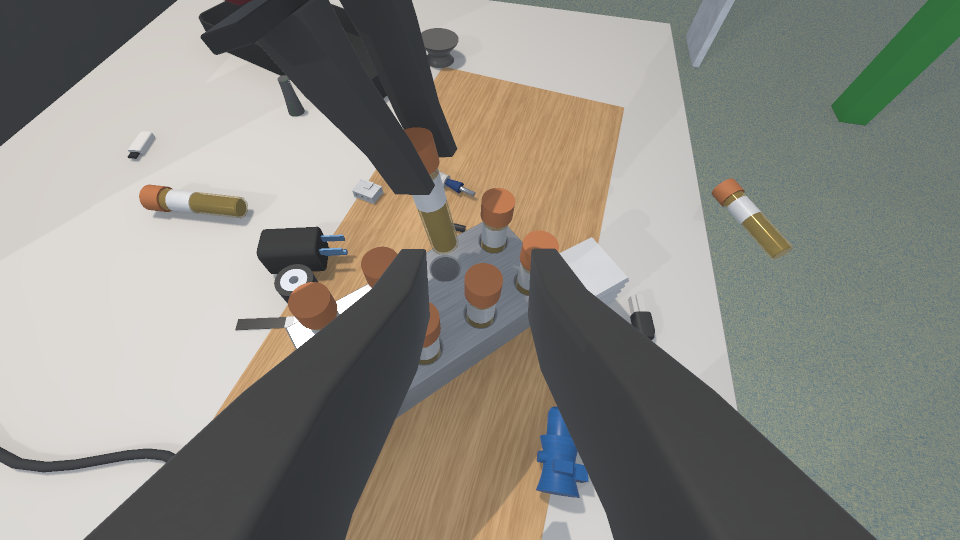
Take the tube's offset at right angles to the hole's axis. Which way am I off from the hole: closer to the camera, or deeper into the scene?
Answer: Deeper into the scene.
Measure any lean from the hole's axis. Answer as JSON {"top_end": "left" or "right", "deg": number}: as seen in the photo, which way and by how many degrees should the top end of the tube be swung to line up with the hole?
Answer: {"top_end": "right", "deg": 10}
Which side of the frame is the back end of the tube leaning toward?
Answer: Left
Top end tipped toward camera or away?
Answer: away
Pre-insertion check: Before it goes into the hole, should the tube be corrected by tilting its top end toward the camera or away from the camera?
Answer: Its top end should be tilted 6° toward the camera.
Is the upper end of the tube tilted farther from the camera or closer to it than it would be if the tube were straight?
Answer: farther
